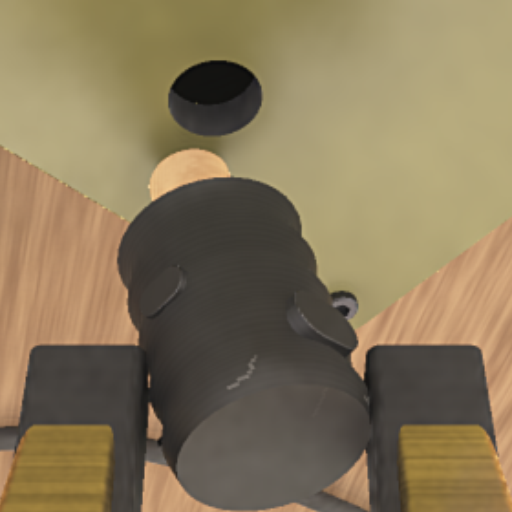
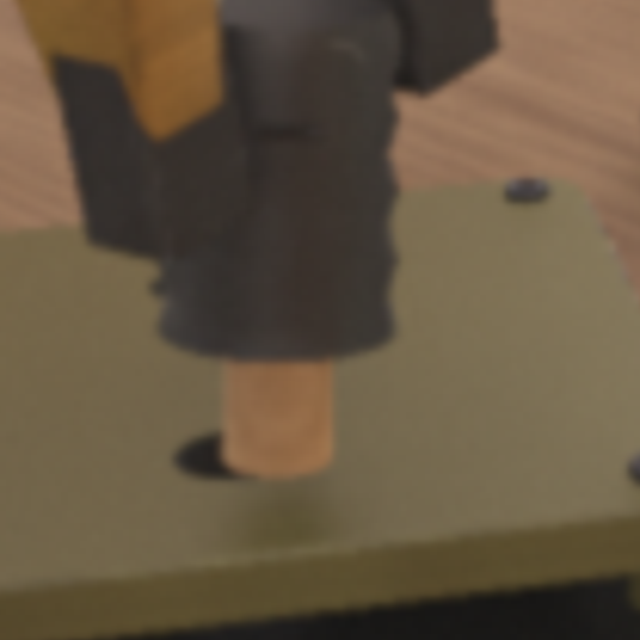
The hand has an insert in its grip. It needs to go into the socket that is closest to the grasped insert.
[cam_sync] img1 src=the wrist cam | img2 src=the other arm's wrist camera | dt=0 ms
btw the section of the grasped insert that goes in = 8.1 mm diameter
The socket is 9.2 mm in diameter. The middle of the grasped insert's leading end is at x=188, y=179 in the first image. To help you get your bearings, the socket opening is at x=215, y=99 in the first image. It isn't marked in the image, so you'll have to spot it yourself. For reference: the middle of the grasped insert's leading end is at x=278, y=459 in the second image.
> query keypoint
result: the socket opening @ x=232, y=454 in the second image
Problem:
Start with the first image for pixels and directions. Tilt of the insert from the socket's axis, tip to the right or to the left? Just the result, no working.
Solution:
left
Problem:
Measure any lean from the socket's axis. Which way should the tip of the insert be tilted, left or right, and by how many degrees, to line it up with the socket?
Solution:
Right, 7 degrees
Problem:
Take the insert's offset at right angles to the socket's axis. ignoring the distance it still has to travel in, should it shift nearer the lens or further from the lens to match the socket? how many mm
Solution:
nearer the lens, 7.4 mm
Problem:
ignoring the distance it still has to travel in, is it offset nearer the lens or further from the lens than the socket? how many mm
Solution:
further from the lens, 7.4 mm
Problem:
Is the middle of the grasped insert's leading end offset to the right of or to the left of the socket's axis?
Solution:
left
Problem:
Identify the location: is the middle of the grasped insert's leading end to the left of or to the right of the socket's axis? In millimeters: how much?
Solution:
left, 3.6 mm
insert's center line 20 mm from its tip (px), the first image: x=234, y=323
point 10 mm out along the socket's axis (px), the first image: x=225, y=166
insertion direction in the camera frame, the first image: [-0.11, -0.73, 0.67]
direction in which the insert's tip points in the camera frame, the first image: [-0.24, -0.71, 0.66]
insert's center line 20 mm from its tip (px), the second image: x=277, y=201
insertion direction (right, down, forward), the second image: [0.04, 0.91, 0.41]
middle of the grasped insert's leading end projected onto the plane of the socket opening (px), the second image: x=281, y=491
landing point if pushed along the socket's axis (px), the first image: x=186, y=161
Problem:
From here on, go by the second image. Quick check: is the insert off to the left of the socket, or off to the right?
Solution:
It's off to the right.
